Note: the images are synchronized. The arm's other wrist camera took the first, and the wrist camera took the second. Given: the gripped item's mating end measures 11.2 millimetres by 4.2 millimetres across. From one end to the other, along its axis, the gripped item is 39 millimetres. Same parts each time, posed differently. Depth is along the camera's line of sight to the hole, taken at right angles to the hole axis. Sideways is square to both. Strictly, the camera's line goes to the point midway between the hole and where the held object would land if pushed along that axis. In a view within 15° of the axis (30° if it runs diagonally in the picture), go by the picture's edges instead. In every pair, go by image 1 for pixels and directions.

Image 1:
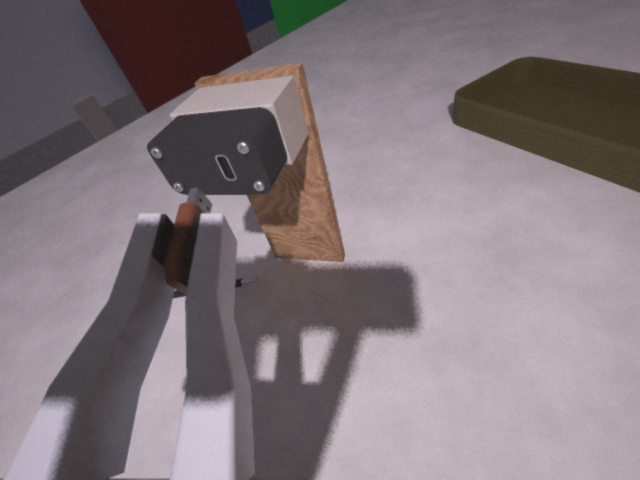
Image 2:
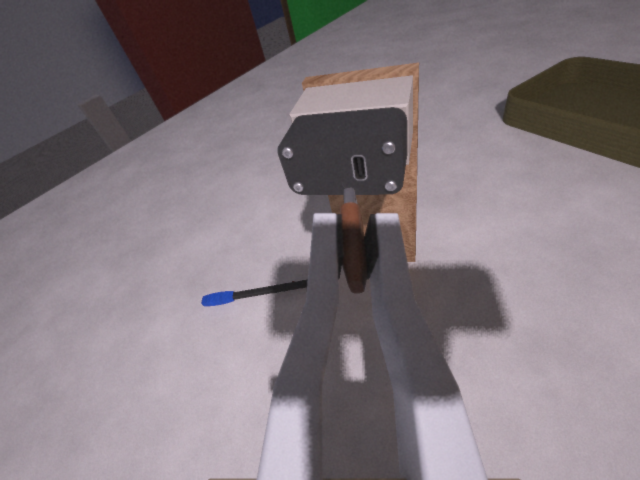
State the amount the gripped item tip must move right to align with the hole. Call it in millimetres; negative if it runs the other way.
+1.0

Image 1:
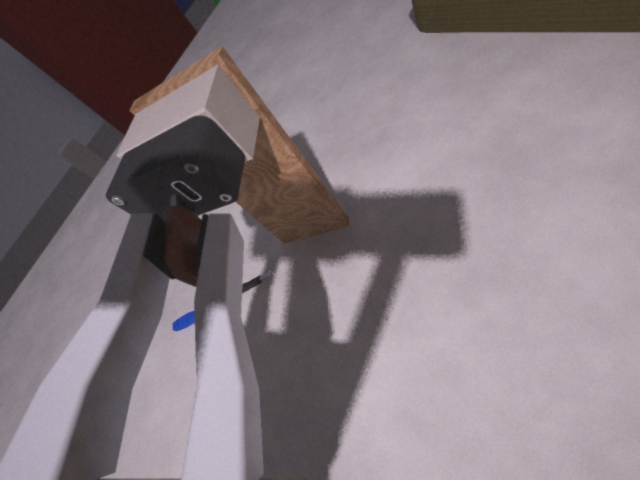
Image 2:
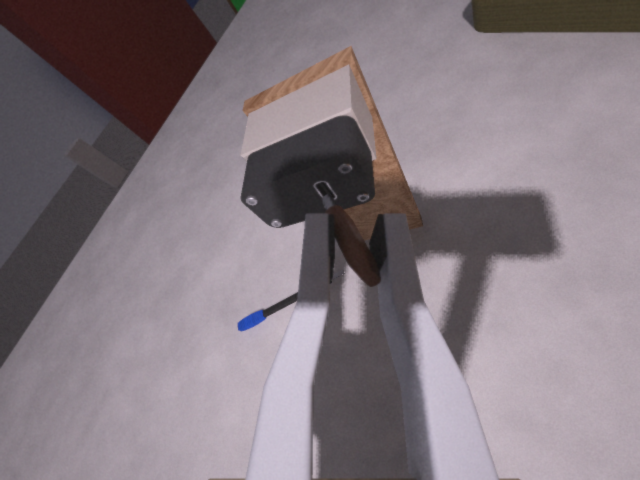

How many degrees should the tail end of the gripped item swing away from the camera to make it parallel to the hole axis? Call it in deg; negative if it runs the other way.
+18

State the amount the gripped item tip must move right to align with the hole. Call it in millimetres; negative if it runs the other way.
-0.2
